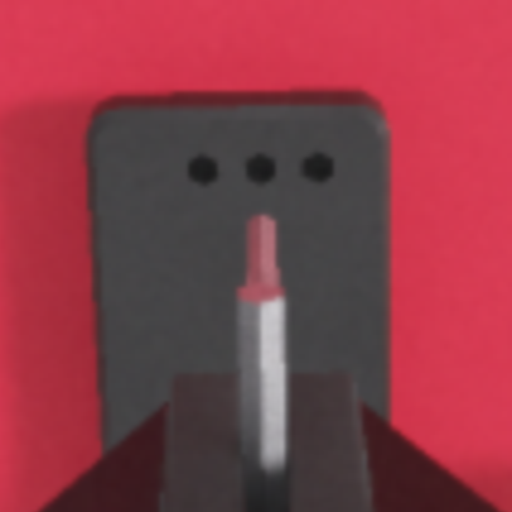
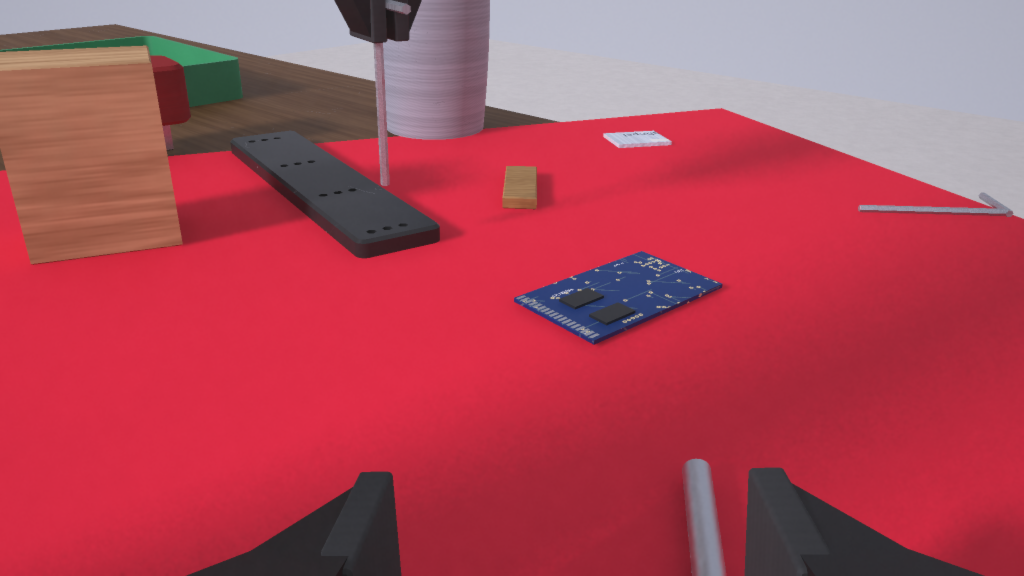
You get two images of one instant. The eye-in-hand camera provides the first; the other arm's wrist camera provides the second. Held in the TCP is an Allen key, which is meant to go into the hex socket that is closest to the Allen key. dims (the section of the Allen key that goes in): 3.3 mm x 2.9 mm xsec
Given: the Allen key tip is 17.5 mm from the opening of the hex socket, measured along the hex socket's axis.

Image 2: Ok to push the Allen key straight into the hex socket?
Yes. It's lined up and straight, so push it straight in.
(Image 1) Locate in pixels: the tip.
(261, 227)
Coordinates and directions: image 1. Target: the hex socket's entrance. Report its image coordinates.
(260, 169)
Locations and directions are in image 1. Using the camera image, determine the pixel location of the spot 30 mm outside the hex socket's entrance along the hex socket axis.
(263, 275)
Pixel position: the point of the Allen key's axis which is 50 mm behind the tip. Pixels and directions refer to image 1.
(265, 474)
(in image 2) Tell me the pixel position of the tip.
(385, 185)
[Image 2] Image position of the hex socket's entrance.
(387, 228)
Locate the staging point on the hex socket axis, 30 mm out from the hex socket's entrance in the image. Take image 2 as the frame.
(383, 152)
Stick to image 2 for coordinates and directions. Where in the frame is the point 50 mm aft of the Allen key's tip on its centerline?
(378, 48)
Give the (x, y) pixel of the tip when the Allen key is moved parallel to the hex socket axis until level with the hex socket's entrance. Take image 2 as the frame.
(387, 228)
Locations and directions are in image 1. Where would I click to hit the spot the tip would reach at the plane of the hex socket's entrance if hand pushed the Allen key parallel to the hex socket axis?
(260, 169)
